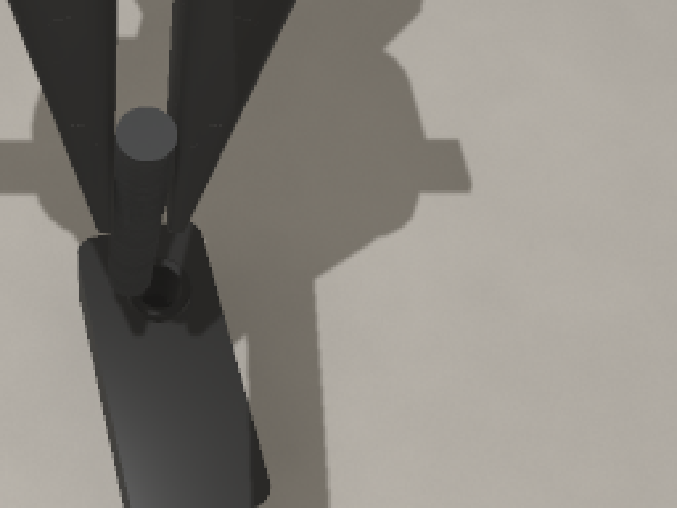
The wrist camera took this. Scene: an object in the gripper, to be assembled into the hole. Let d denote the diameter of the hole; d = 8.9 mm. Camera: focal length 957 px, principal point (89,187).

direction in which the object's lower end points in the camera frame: [0.00, 0.41, 0.91]
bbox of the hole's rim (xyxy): [136, 265, 181, 308]
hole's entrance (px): (159,286)
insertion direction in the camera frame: [0.01, 0.43, 0.90]
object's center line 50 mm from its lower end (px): (142,165)
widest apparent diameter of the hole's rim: 45 px
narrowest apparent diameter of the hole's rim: 42 px
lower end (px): (129,276)

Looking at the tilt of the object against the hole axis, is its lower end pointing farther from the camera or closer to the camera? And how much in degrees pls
farther, 1 degree

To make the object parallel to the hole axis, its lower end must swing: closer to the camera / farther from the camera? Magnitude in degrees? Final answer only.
closer, 1 degree
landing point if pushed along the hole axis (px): (128,284)
